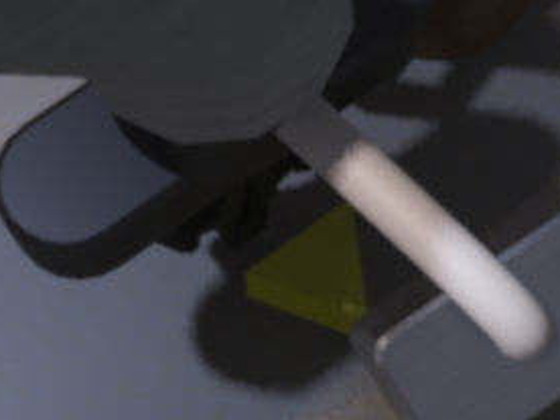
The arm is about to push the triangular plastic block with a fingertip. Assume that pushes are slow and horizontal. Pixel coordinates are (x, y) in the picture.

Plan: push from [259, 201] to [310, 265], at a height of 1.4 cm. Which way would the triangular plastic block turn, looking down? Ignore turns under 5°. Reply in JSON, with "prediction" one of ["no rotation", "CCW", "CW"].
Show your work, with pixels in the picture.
In the picture, it goes mostly down.
The center of mass is at [320, 275].
The push's line passes through the center of mass.
Pushing down, through the center of mass, slides it with almost no turn.
Answer: {"prediction": "no rotation"}
